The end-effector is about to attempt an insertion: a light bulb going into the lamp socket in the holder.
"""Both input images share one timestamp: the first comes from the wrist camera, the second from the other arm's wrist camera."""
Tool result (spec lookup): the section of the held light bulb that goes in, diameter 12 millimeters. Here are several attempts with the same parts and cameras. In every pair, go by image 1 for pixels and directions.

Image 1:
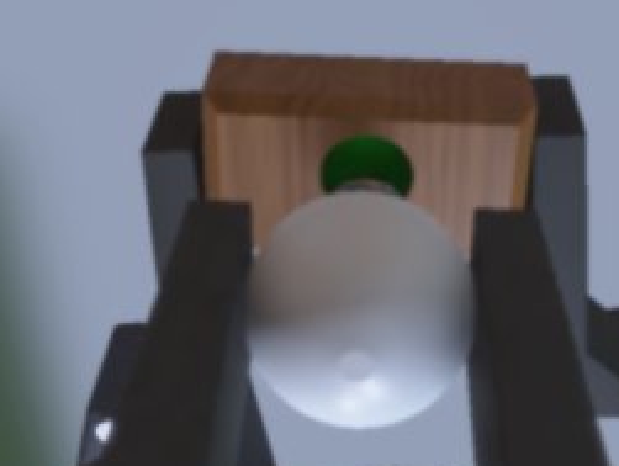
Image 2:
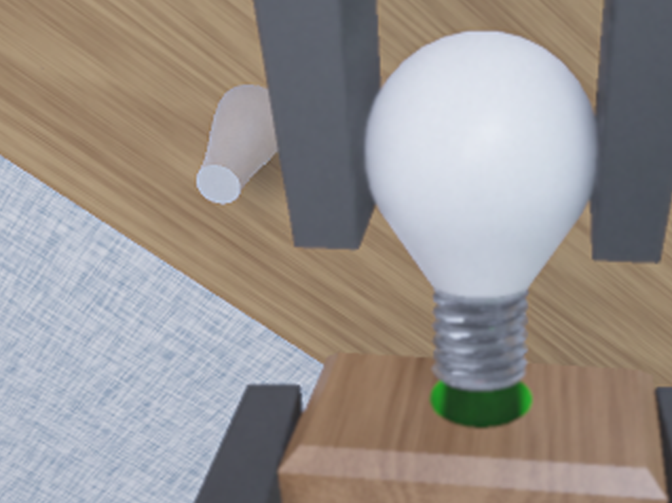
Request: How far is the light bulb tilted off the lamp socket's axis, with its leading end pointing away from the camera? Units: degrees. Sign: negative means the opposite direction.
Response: 10
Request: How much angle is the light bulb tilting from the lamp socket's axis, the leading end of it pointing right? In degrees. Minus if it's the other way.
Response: 1
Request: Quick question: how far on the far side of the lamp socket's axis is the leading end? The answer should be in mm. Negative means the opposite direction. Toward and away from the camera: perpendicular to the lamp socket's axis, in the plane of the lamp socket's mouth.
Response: 3.0
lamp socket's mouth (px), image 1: (366, 176)
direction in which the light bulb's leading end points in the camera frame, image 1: [0.03, -0.35, 0.94]

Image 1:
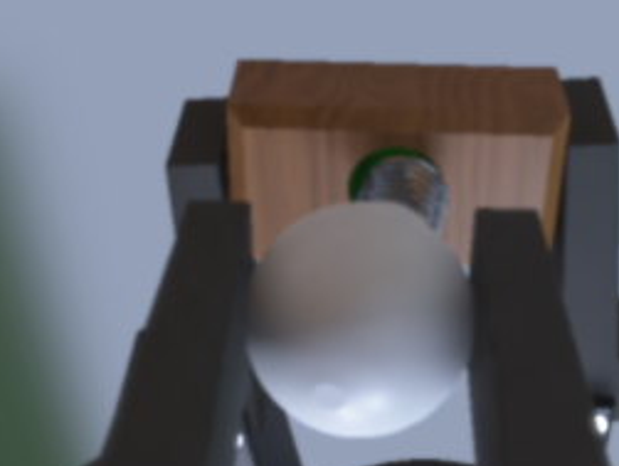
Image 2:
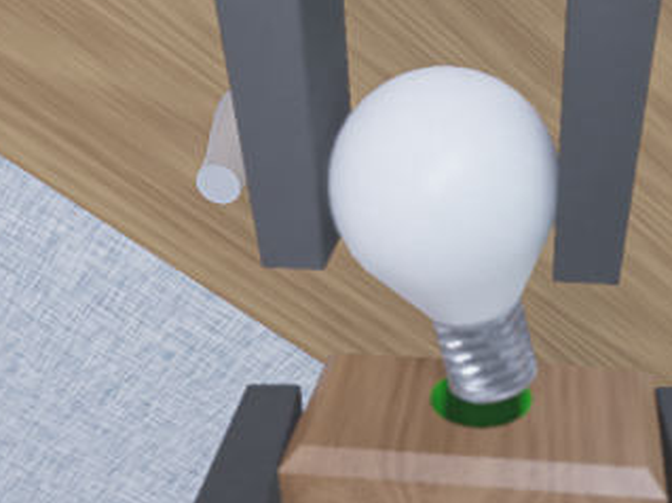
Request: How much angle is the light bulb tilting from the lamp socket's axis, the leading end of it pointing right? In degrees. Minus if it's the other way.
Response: 13
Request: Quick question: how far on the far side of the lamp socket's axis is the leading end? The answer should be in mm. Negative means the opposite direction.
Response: -1.1
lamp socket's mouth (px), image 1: (395, 188)
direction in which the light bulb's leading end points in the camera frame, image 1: [0.24, -0.53, 0.81]

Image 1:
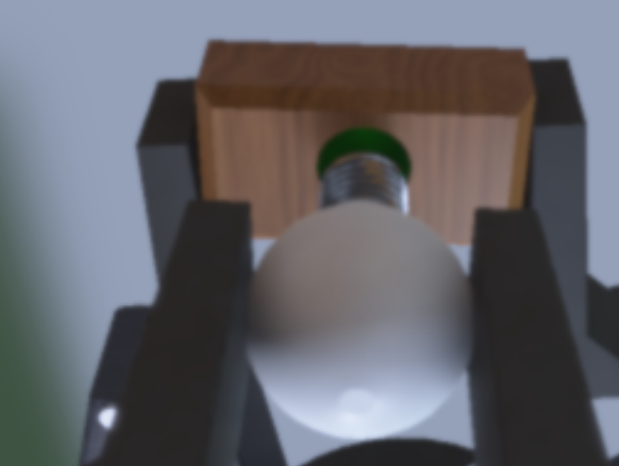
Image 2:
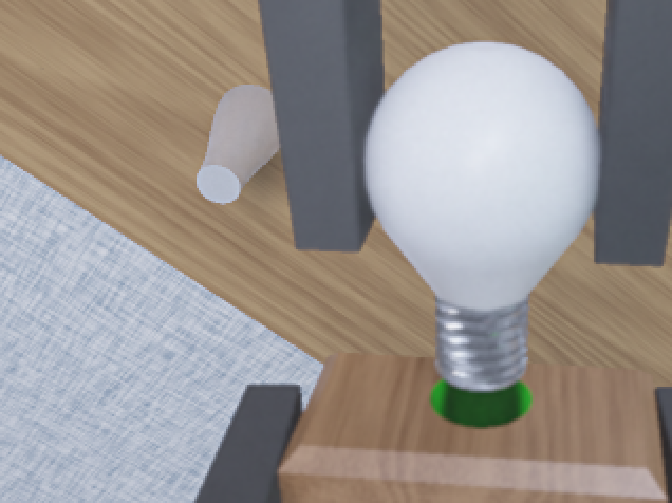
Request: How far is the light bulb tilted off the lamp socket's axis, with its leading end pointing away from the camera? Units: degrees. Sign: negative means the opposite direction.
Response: 0
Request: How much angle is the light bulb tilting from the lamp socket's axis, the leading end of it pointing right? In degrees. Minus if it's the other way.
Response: 0
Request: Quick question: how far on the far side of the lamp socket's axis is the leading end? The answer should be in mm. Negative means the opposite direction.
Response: 0.0
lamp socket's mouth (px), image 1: (363, 167)
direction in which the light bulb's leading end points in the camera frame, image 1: [0.02, -0.55, 0.83]

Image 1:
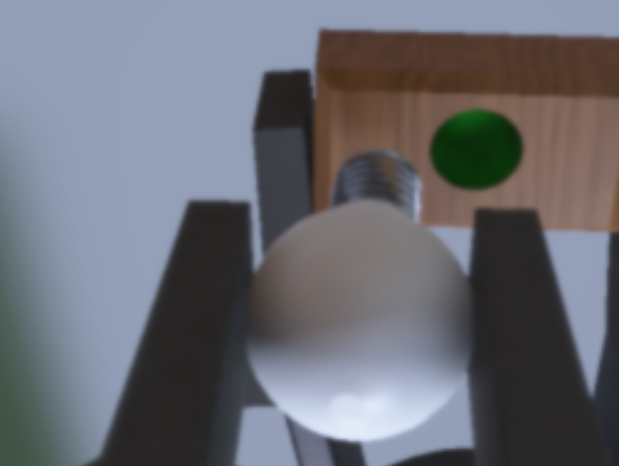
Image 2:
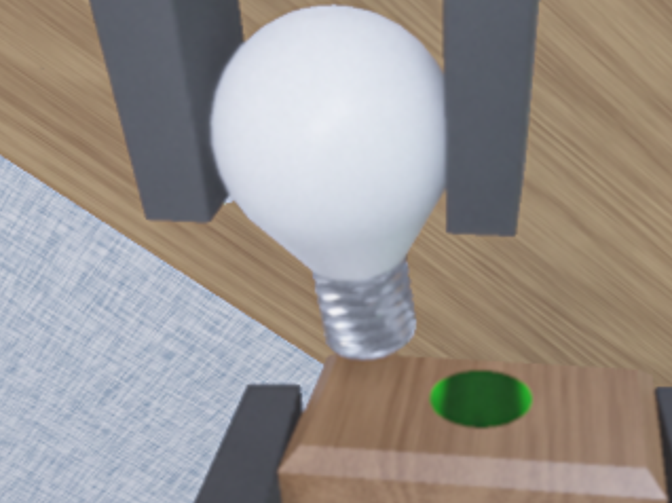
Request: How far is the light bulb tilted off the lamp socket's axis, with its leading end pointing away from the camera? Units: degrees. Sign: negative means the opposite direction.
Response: -5
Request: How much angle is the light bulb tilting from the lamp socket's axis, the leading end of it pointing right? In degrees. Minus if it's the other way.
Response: 5
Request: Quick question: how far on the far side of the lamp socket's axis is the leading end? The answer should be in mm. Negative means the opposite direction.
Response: -1.4
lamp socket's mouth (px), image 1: (476, 150)
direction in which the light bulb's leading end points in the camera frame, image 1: [0.09, -0.58, 0.81]
